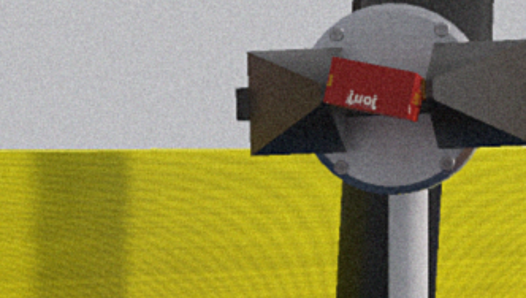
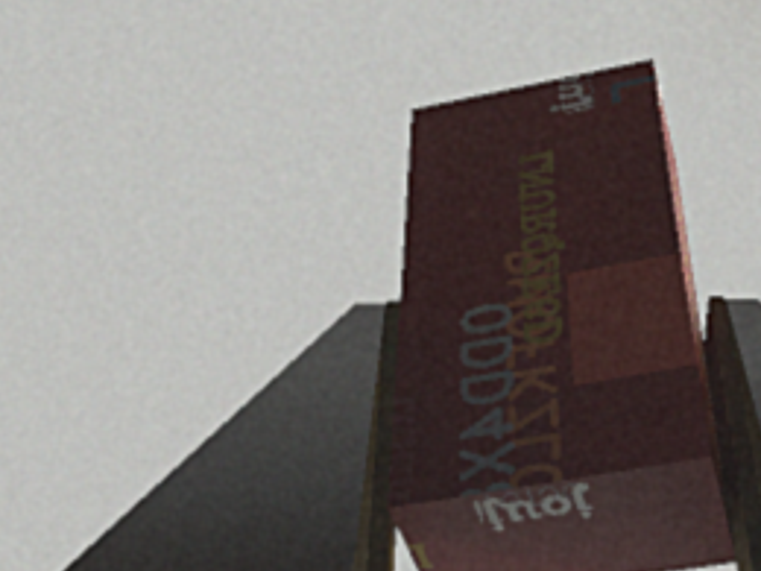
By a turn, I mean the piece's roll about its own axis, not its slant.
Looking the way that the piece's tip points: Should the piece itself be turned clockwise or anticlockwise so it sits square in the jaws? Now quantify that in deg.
13 degrees clockwise

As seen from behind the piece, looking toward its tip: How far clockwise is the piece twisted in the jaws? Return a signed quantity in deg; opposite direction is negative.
-13

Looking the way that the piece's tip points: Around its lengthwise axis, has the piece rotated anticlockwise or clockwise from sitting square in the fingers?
Anticlockwise

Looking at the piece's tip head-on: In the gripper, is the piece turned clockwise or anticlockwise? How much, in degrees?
13 degrees clockwise
